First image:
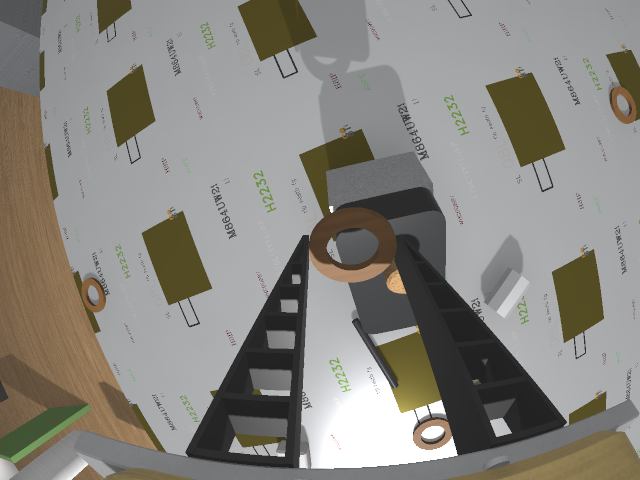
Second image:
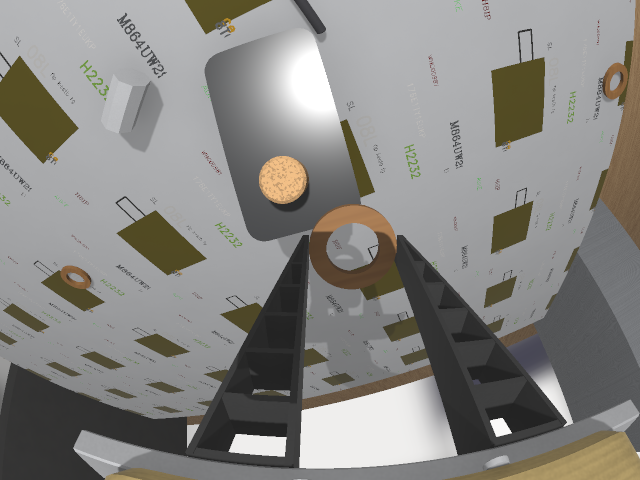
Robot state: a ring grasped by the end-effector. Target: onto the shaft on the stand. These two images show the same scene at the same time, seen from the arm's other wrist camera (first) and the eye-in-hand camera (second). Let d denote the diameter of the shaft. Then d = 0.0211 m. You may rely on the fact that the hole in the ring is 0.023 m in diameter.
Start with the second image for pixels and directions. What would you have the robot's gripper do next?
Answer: Swing the ring's back end 5° up in the image, pivoting on its leading end. Move the ring 31 mm left and 29 mm up in the image. Then slide it straight on.
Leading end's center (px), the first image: (352, 244)
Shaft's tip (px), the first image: (406, 282)
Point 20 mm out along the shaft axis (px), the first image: (415, 313)
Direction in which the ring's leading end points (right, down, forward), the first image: [0.00, -0.59, 0.81]
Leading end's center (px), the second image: (352, 246)
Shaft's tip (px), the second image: (281, 179)
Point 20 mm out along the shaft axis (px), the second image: (274, 181)
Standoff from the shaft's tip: 2 mm
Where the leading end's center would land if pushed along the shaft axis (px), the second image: (352, 245)
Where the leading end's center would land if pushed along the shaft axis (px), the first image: (352, 241)
